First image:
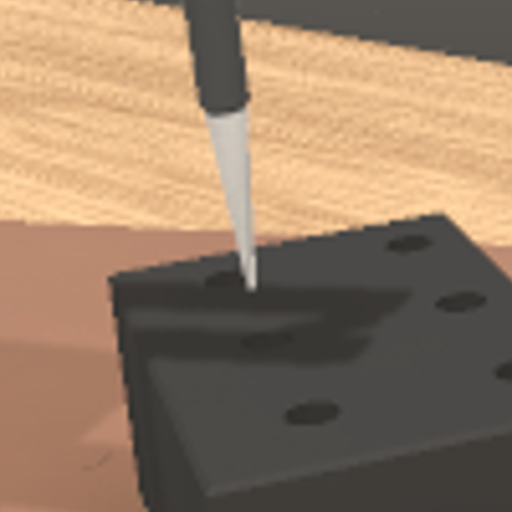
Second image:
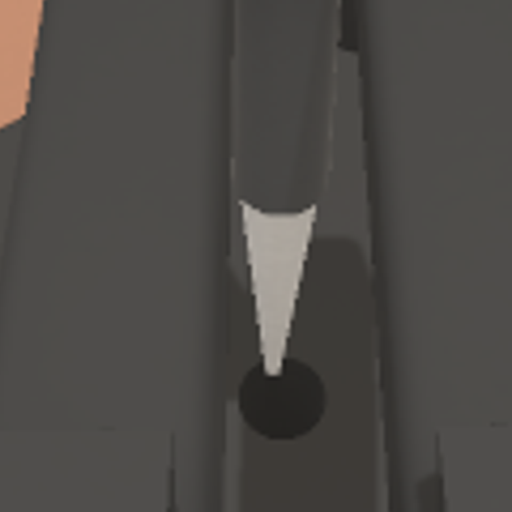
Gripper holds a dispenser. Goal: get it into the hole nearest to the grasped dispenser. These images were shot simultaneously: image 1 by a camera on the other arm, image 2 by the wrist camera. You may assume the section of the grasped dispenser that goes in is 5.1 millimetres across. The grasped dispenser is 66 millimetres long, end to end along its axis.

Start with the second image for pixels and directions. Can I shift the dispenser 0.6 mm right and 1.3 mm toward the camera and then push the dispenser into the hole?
Not yet. That move goes the wrong way. Swing the dispenser's tail end 2° left, pivoting on its tip. Move the dispenser 0.6 mm right and 1.3 mm away from the camera. Then guide it straight in.
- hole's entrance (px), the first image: (267, 340)
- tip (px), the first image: (251, 286)
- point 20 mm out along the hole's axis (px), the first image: (246, 181)
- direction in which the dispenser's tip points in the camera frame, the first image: [0.12, 0.95, 0.28]
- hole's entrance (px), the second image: (282, 398)
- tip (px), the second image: (272, 367)
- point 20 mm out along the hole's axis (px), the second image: (276, 244)
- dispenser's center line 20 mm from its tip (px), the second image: (279, 204)
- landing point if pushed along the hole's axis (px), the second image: (274, 415)
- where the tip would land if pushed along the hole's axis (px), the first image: (258, 338)

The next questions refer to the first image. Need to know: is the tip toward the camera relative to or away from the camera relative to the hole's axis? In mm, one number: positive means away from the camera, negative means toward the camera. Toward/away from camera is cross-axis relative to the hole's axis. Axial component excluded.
1.1

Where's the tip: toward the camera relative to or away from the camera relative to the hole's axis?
away
